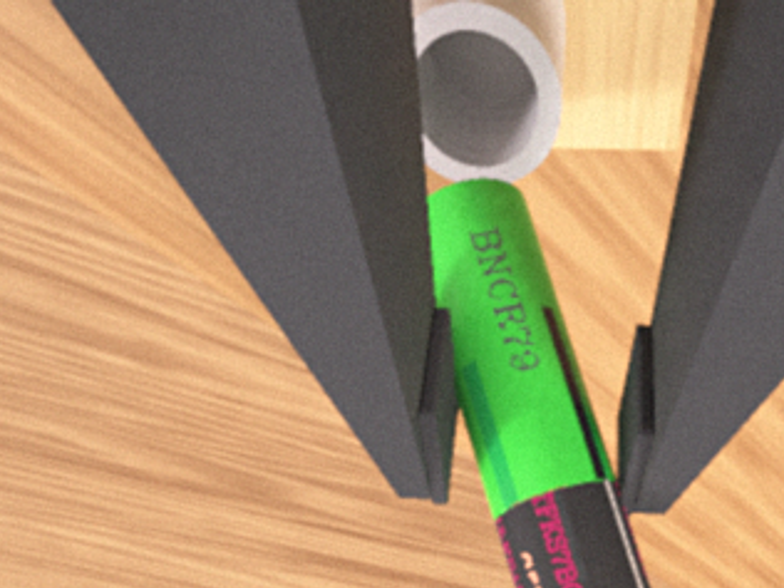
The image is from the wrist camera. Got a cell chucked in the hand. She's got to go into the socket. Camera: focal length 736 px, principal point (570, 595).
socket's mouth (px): (475, 103)
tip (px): (466, 219)
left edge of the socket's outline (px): (410, 85)
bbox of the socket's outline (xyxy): [409, 30, 539, 166]
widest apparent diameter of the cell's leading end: 125 px
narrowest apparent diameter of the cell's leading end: 75 px
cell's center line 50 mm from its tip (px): (568, 542)
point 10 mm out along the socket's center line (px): (469, 143)
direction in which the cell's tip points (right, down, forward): [-0.30, -0.95, 0.07]
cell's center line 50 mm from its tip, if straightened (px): (426, 498)
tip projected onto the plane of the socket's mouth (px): (476, 147)
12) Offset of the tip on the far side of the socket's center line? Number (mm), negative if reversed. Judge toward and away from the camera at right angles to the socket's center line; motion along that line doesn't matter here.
6.4
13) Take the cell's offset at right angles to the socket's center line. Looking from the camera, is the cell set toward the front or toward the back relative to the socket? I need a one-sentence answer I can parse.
It is set toward the back.
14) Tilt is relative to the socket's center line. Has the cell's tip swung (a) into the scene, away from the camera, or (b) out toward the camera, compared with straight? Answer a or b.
b
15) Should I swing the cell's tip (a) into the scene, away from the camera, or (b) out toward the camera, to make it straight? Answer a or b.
a
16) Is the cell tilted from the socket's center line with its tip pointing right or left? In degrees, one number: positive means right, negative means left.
-24
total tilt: 30°
